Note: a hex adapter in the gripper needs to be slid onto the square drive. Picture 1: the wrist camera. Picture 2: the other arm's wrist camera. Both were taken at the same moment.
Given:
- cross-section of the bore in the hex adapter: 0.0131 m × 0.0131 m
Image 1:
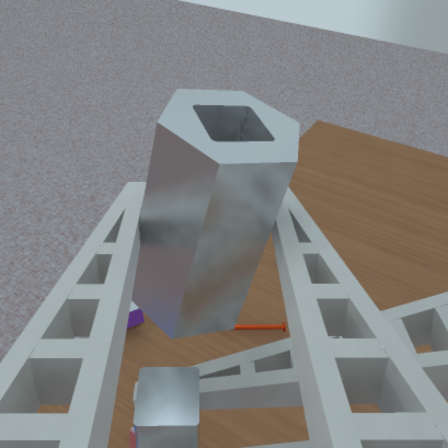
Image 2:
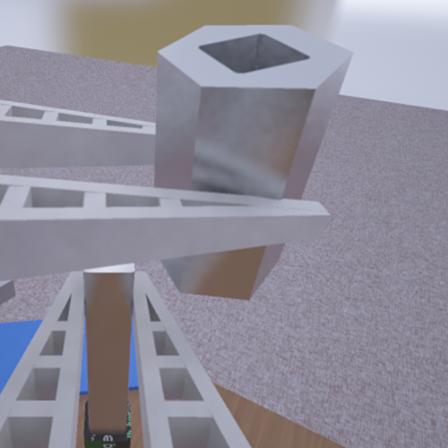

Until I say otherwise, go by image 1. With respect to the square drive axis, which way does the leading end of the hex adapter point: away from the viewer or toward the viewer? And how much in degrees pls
5° away
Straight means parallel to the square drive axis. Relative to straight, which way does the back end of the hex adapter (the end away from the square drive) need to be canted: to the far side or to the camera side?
Far side
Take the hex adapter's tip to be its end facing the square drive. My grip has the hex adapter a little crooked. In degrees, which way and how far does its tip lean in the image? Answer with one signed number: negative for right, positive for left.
11°
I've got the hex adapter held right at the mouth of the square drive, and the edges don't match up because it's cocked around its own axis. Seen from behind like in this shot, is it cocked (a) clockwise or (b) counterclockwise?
b
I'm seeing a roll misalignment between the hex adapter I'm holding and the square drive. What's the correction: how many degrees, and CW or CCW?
19° CW
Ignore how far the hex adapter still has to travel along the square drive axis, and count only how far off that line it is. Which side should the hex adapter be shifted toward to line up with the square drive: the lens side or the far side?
the lens side
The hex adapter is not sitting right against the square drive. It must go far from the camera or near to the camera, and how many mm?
Near to the camera, by 26 mm.
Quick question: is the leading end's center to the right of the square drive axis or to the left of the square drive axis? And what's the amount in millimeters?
5 mm right
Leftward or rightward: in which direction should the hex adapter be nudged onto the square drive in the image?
Leftward
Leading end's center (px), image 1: (186, 288)
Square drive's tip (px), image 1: (167, 394)
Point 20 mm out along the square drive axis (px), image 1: (164, 325)
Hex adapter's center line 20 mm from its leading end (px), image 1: (203, 229)
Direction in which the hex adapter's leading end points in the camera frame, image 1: [-0.20, 0.82, 0.53]
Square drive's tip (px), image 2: (108, 256)
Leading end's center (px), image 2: (213, 254)
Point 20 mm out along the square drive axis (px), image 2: (109, 186)
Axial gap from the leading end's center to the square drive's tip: 3 mm
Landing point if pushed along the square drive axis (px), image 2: (212, 264)
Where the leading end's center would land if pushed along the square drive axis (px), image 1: (186, 297)
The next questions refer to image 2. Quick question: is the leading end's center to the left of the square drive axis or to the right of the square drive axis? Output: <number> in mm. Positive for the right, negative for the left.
26
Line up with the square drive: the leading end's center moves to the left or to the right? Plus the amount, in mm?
26 mm left
